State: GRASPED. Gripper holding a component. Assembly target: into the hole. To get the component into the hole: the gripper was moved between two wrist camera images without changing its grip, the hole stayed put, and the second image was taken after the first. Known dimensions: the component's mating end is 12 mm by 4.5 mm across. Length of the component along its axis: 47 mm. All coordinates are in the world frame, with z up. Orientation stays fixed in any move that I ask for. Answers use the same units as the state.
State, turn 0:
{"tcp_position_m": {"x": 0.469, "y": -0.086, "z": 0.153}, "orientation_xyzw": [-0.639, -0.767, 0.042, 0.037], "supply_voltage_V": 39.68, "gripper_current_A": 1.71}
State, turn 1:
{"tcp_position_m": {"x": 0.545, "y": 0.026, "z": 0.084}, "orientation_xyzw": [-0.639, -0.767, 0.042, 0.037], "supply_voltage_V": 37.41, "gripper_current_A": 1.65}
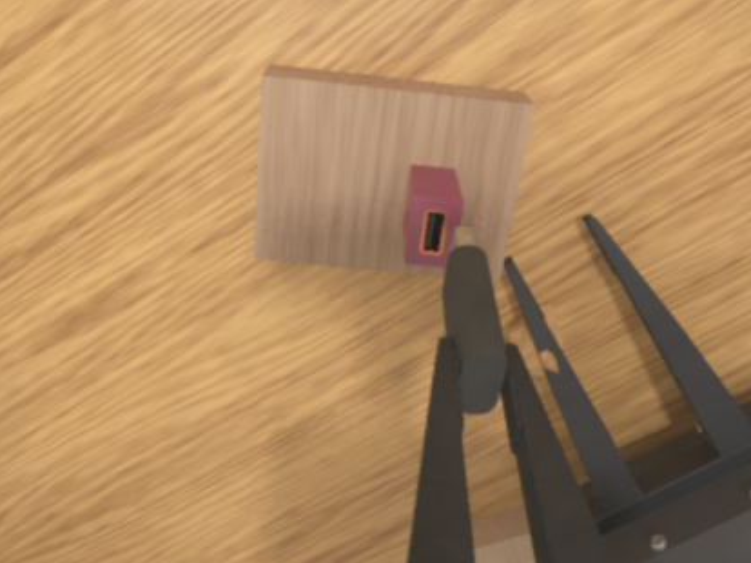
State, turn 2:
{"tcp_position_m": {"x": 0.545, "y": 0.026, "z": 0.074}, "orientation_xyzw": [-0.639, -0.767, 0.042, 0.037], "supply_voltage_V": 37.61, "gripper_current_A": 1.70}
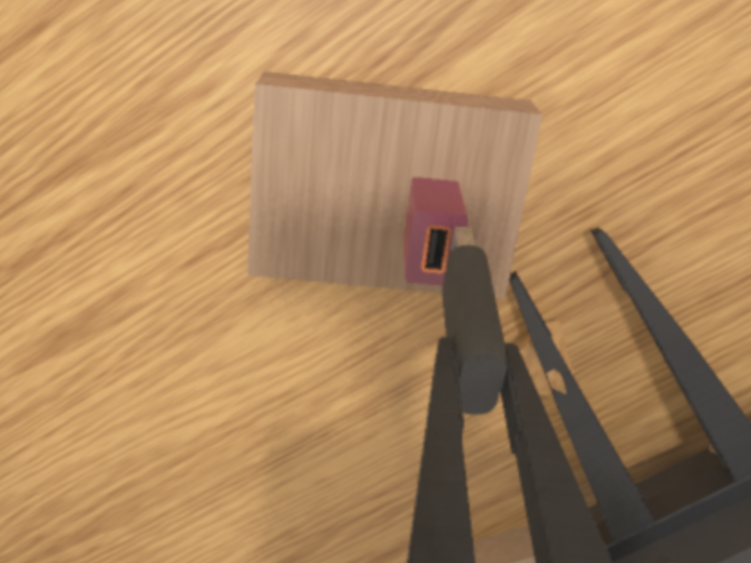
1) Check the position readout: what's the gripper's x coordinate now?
0.545 m

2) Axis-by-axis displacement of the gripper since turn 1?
{"x": 0.000, "y": 0.000, "z": -0.010}

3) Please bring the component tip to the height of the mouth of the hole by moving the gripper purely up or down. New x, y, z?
{"x": 0.545, "y": 0.026, "z": 0.073}
